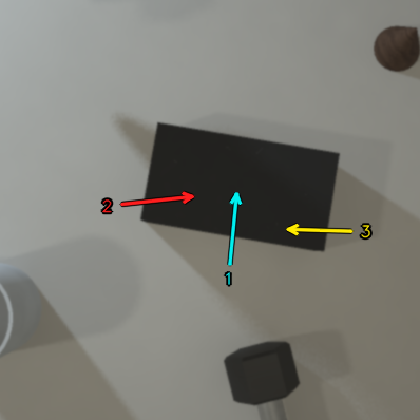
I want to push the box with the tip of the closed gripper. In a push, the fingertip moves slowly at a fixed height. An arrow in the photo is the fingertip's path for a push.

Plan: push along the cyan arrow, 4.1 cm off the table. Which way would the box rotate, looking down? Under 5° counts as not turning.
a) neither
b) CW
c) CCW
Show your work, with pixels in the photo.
The push goes from (229, 264) to (236, 194).
In the photo, it goes mostly up.
The center of mass is at (238, 188).
The push's line passes through the center of mass.
Pushing up, through the center of mass, slides it with almost no turn.
Answer: a
